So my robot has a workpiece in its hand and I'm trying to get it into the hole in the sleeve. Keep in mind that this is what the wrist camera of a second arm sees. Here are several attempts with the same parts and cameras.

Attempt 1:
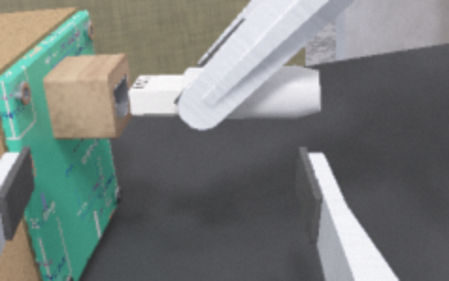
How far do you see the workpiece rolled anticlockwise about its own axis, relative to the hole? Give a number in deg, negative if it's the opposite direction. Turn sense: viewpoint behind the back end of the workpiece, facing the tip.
0

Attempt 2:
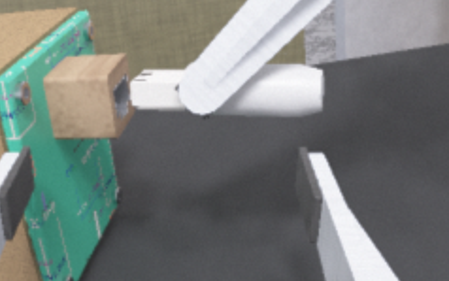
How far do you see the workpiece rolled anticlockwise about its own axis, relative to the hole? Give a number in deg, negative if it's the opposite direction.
-4

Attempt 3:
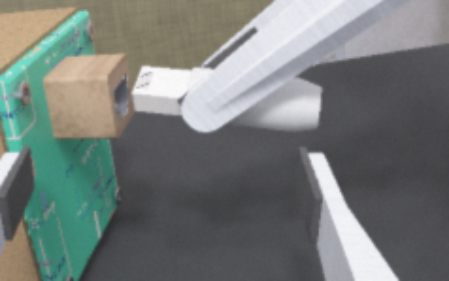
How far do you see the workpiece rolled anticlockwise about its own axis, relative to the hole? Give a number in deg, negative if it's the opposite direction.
18

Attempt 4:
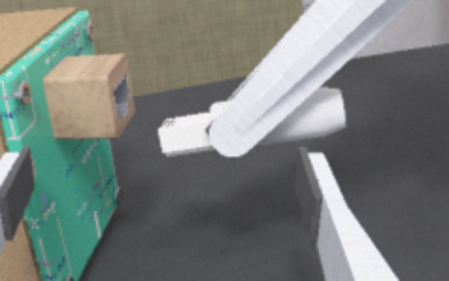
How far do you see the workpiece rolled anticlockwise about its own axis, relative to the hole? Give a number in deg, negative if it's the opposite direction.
-10

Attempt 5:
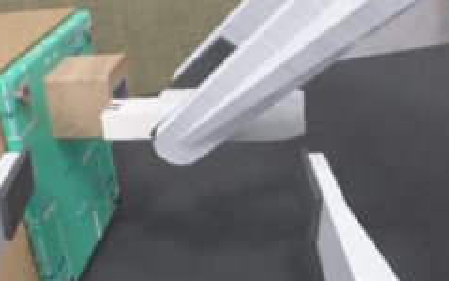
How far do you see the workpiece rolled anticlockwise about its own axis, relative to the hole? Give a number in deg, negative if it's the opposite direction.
-4

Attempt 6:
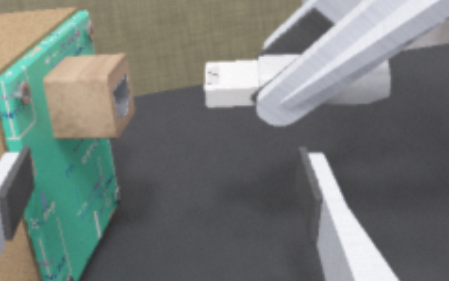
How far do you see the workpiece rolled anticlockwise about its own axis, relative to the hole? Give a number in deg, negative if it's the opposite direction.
19

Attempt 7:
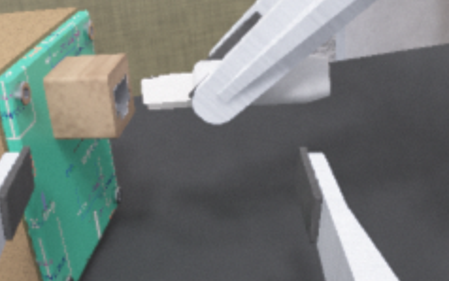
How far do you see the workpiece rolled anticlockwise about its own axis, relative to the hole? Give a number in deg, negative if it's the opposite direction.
-16

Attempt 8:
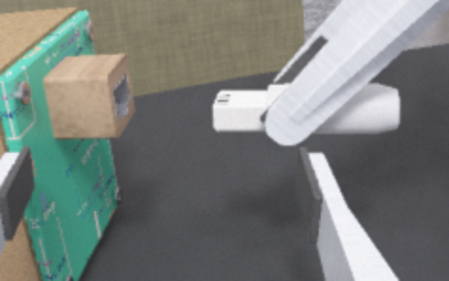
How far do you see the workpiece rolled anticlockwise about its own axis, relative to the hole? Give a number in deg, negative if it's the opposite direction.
0
